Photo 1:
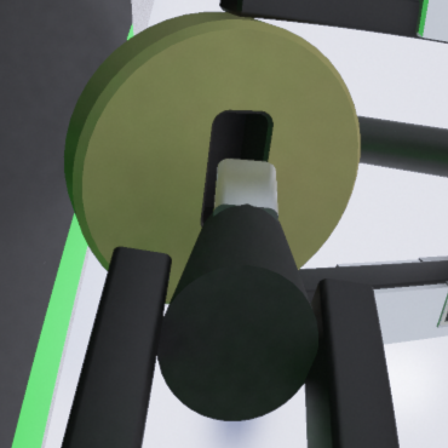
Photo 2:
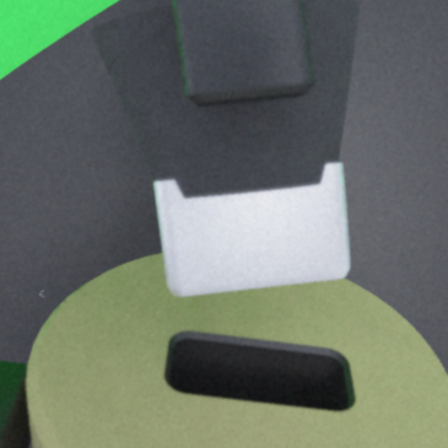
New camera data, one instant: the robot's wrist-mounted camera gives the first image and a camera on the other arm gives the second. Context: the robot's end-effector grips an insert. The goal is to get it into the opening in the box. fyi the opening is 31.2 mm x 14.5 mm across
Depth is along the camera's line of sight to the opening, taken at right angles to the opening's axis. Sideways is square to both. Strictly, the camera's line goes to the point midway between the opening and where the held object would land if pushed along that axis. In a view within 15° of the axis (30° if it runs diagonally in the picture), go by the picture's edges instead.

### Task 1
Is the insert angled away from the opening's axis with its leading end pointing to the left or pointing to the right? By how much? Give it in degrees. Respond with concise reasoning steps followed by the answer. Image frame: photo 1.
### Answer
Leading end at (241, 211)
30 mm back along its center line: (238, 304)
If it were straight, that would be at (300, 276)
The difference has a component of 64.6 px to the left
At about 5.22 px/mm, that's 64.6 / 5.22 = 12.4 mm
Its rear end leans asin(12.4 / 30) = 24° that way, so its leading end points to the right
So: right, 24 degrees
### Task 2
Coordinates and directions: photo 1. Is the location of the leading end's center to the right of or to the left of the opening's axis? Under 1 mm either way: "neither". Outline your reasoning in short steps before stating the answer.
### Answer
Leading end at (241, 211), opening at (236, 174)
Gap along the axis ≈ 15.5 mm
Pushed straight in, it lands at (218, 186)
Its miss has a component of 21.8 px to the left
Scale that way ≈ 3.98 px/mm
Offset = 21.8 / 3.98 = 5.5 mm
So: left
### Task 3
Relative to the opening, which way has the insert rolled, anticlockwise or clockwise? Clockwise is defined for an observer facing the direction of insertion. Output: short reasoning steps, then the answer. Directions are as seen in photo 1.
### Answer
Across its leading end, its midline runs from (215, 209) to (267, 213)
Matched to the opening, that would run from (215, 207) to (267, 215)
So it's rolled about 5° anticlockwise
So: anticlockwise
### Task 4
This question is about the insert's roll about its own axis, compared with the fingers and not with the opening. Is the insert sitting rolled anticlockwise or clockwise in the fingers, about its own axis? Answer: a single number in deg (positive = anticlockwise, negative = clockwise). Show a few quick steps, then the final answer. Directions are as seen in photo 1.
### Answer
Across its leading end, its midline runs from (215, 209) to (267, 213)
Square in the fingers, that would run from (215, 207) to (267, 215)
So it's rolled about 5° anticlockwise
So: 5
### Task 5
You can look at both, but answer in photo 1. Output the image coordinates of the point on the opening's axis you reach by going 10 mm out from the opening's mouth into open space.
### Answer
(252, 189)
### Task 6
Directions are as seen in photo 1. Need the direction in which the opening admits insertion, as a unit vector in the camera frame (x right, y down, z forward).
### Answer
[-0.28, -0.43, 0.86]
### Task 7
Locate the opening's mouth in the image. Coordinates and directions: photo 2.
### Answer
(261, 369)
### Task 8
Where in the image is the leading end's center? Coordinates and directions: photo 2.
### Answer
(257, 278)
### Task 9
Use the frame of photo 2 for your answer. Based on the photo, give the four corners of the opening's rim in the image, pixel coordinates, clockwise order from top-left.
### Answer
(175, 332), (342, 353), (352, 409), (168, 387)
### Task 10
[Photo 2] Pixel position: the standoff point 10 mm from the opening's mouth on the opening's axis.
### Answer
(272, 324)
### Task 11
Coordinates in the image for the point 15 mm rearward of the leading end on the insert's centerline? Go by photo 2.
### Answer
(248, 187)
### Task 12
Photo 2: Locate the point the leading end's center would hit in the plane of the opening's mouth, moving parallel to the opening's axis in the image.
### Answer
(242, 350)
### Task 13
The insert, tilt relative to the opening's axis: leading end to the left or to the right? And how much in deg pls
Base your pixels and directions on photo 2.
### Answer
right, 17 degrees
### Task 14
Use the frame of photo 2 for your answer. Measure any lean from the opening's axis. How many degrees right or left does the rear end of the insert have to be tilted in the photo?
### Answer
17° right.
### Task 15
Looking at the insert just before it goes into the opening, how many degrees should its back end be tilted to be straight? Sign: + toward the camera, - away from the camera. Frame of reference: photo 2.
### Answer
+19°
